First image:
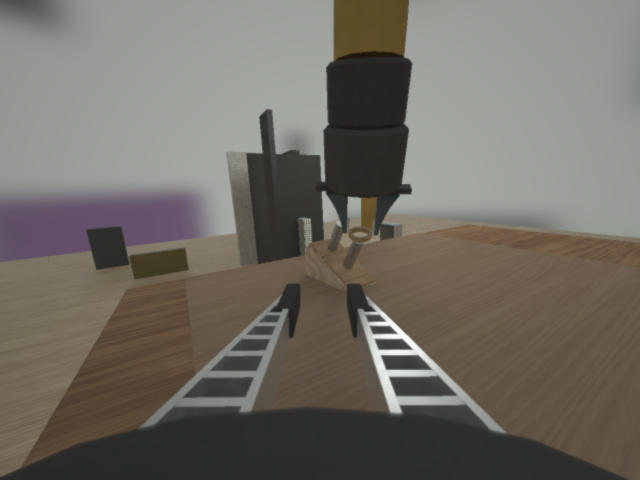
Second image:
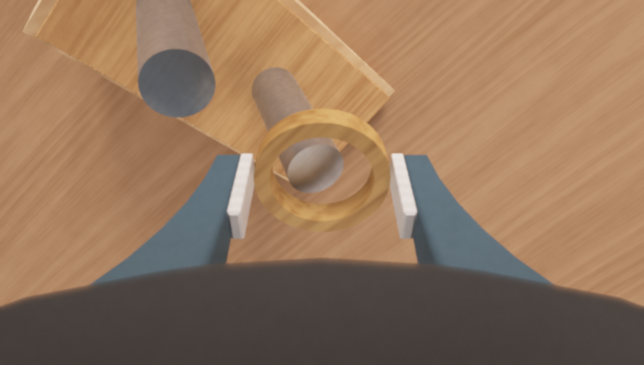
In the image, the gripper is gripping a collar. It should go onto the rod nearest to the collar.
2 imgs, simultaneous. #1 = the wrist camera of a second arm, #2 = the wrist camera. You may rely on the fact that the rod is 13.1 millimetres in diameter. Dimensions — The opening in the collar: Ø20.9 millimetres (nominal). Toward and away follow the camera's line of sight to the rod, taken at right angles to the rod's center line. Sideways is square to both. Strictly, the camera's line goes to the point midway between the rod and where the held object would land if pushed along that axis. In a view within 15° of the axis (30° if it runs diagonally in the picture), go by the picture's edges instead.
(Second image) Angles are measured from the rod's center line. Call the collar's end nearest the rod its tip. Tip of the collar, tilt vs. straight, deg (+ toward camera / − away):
-7.9°
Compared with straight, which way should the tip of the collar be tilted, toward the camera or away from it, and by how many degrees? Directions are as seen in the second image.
Toward the camera, 7.9°
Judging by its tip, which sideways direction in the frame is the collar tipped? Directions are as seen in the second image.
Right
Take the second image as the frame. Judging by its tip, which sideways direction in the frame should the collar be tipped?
Left
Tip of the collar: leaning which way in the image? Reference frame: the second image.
Right
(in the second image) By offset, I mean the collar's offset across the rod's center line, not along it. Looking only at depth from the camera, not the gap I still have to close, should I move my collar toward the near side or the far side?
Toward the far side.
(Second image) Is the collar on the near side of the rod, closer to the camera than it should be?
Yes
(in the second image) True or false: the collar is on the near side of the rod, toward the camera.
True
